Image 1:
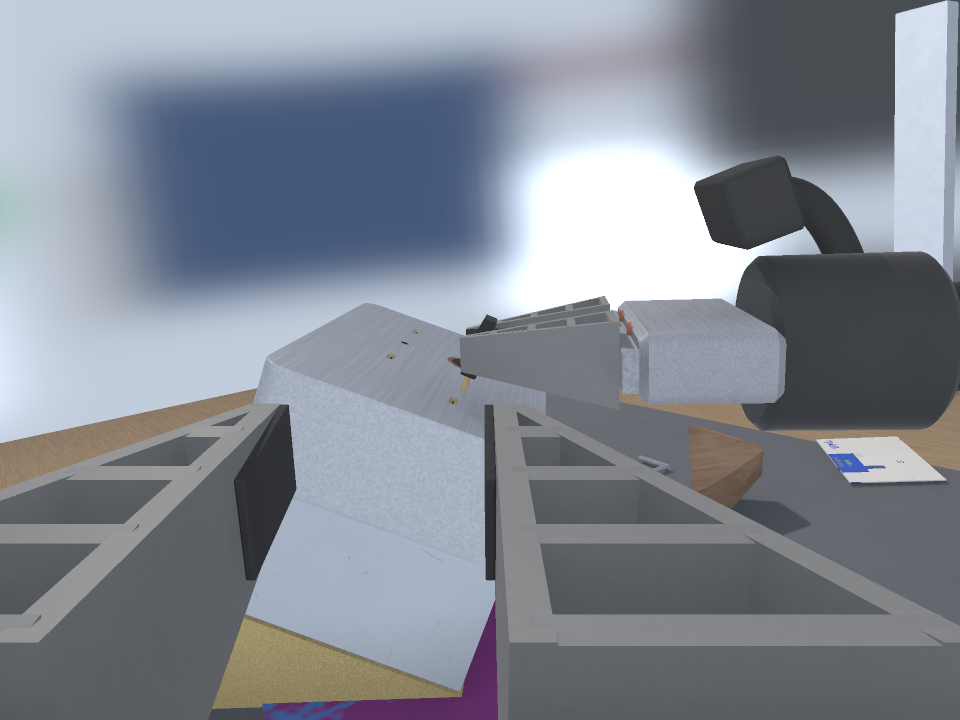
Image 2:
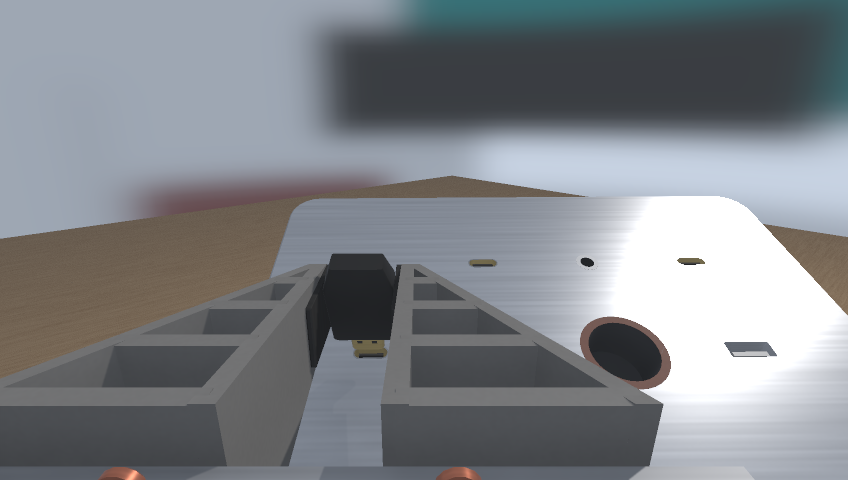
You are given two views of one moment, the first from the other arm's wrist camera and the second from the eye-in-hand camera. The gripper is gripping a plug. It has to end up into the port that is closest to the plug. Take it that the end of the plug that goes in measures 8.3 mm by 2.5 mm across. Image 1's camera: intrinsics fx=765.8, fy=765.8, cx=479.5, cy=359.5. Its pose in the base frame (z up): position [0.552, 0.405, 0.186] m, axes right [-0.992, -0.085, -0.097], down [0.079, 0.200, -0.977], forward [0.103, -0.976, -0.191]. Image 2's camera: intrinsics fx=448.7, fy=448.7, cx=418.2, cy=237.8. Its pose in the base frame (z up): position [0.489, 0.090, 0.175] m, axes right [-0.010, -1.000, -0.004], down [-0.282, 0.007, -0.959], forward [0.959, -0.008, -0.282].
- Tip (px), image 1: (463,388)
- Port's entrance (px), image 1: (453,400)
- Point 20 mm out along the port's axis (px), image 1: (468,356)
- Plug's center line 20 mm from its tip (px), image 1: (480,344)
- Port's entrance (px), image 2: (370,352)
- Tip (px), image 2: (368,345)
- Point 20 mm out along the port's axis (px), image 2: (365,304)
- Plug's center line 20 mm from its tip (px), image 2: (361,295)
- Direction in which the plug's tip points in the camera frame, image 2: [0.00, 0.73, 0.68]
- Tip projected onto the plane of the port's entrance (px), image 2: (370,359)
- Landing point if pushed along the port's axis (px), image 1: (458,402)

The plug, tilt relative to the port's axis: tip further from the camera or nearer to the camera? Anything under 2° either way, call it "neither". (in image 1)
neither

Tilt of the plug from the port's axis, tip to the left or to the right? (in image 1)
Left

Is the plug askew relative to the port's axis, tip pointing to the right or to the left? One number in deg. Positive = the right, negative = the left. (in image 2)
1
